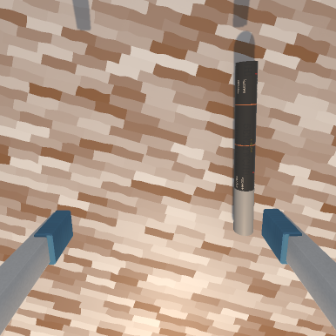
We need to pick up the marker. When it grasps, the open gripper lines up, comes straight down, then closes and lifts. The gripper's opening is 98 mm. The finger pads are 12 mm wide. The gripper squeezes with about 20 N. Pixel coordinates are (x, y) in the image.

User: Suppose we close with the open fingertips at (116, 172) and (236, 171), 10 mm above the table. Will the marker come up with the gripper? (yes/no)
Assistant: no
